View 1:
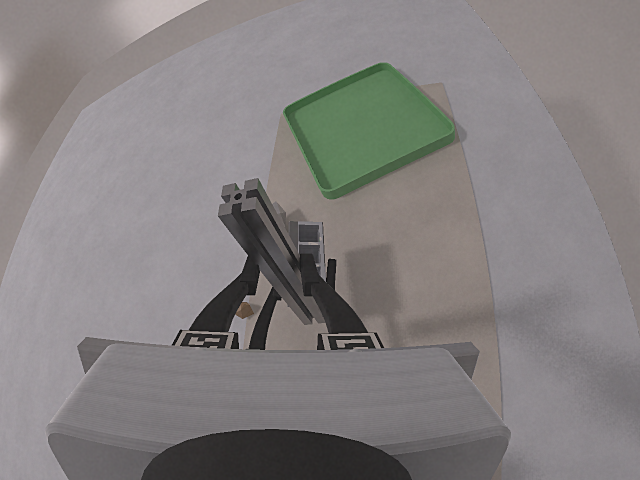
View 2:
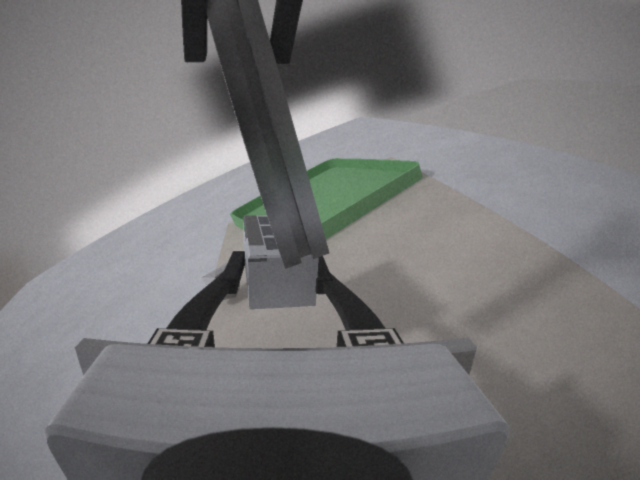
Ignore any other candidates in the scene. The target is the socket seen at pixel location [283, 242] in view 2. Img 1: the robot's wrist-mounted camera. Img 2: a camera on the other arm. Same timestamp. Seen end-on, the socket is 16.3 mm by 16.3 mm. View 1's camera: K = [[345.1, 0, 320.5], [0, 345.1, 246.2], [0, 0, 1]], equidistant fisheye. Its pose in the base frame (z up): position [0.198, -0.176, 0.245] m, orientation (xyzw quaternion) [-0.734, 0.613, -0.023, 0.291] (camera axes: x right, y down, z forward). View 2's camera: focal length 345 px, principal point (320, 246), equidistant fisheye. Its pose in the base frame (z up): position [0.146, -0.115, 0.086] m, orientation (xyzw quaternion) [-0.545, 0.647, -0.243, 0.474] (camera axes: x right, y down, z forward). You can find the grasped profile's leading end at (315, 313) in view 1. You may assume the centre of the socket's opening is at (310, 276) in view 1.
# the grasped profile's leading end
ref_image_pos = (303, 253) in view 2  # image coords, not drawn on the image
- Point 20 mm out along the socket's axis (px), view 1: (312, 262)
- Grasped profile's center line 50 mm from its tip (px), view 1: (293, 282)
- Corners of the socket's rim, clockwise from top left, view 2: (263, 237), (299, 236), (306, 248), (266, 249)
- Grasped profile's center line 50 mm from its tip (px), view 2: (258, 106)
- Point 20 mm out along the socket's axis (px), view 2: (285, 196)
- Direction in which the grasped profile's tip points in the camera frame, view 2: [0.25, 0.89, 0.38]
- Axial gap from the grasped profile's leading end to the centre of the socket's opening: 7.0 mm
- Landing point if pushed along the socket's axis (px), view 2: (302, 272)
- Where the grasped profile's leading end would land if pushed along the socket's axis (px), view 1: (314, 317)

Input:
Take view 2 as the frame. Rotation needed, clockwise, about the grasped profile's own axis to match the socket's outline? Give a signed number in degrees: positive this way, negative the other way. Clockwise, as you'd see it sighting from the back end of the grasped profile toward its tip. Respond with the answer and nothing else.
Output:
0

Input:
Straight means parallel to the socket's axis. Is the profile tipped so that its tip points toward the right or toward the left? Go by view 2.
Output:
Its tip points toward the right.

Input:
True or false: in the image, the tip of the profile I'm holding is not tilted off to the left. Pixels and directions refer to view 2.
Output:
True

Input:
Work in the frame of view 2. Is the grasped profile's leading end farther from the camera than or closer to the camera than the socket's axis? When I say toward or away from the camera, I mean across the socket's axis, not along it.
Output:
Closer

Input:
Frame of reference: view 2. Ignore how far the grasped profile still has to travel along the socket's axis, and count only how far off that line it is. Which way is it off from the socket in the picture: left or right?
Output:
Right

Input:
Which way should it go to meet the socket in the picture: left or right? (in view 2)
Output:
Left

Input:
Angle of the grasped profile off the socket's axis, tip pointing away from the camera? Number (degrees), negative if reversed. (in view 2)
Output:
3

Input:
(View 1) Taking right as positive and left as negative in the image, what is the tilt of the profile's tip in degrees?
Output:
18°

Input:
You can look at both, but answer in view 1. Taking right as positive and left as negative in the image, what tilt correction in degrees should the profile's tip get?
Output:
-18°
